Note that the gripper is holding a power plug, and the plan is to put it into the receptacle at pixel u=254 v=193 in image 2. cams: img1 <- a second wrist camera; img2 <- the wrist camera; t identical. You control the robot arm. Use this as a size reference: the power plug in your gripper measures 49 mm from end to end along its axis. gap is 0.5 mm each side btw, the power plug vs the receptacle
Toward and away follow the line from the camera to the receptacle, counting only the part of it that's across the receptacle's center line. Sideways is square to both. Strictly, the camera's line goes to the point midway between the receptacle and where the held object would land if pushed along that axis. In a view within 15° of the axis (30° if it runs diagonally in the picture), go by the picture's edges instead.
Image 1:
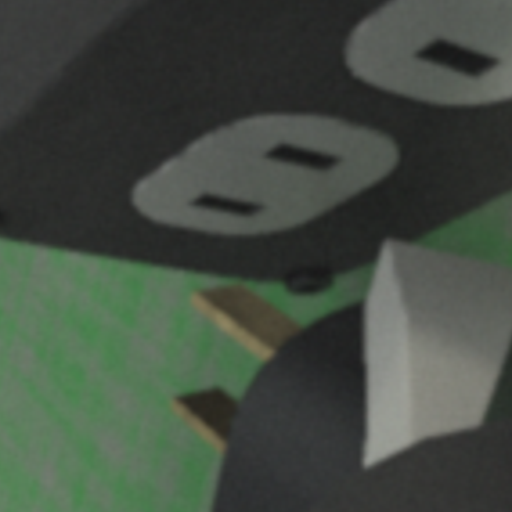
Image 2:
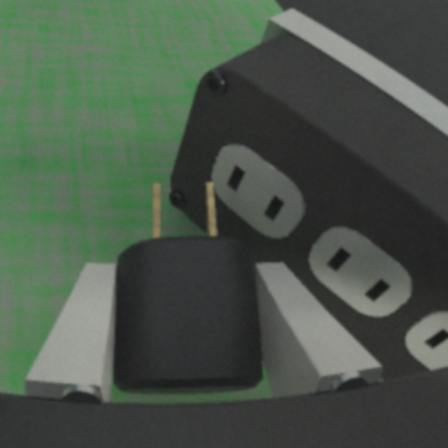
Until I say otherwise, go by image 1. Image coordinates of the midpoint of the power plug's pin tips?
(203, 344)
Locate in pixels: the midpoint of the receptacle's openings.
(264, 182)
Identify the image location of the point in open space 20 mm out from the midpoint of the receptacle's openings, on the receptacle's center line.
(284, 376)
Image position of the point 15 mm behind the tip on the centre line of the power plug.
(296, 418)
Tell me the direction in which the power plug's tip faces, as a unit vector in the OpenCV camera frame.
[-0.64, -0.30, 0.71]
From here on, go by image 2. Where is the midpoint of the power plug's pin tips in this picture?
(182, 188)
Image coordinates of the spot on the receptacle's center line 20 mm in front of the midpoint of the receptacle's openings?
(206, 236)
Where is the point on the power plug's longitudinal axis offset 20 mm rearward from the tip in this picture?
(185, 264)
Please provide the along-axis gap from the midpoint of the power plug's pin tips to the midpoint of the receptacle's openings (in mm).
13.2
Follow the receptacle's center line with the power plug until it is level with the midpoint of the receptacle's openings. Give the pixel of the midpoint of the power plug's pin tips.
(215, 164)
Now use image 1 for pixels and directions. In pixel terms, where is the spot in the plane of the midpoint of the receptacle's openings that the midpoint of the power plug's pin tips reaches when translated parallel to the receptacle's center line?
(194, 228)
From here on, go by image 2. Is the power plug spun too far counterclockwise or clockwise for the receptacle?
Counterclockwise
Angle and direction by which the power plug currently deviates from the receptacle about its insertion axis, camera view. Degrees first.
7° counterclockwise
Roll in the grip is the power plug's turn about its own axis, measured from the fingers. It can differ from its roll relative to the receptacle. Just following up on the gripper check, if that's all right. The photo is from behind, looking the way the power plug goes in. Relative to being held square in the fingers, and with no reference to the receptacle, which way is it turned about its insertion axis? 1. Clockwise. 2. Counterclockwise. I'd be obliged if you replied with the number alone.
2
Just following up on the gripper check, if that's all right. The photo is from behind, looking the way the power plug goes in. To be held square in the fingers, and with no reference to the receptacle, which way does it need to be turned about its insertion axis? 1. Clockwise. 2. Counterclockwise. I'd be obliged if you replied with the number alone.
1
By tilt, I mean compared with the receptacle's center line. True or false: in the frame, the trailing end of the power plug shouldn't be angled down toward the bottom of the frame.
True
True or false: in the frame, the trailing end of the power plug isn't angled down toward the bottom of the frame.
False
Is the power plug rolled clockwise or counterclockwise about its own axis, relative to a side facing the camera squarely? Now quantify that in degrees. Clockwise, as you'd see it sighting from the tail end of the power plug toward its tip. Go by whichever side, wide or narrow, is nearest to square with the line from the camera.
2° clockwise
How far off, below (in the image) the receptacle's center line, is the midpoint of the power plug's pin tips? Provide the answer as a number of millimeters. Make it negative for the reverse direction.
-12.5
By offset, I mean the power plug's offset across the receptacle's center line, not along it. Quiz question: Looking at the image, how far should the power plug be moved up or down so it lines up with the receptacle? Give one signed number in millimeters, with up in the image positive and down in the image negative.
-12.5 mm
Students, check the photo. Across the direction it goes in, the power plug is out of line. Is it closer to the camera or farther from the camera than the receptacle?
Farther
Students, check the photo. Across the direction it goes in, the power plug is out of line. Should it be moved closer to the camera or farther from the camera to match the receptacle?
Closer
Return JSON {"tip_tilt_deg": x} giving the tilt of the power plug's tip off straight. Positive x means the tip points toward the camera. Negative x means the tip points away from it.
{"tip_tilt_deg": -5}
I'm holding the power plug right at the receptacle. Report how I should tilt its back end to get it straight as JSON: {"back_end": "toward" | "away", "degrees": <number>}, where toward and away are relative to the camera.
{"back_end": "away", "degrees": 5}
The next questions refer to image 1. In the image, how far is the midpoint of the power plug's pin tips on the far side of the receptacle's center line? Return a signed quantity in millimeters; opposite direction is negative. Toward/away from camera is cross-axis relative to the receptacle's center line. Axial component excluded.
10.8
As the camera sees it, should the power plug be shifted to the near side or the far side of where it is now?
the near side
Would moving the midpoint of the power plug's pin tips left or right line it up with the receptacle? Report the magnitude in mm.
7.7 mm right
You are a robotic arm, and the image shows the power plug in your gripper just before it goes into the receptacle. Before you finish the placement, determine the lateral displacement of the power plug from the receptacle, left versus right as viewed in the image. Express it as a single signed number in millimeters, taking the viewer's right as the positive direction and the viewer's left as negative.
-7.7 mm
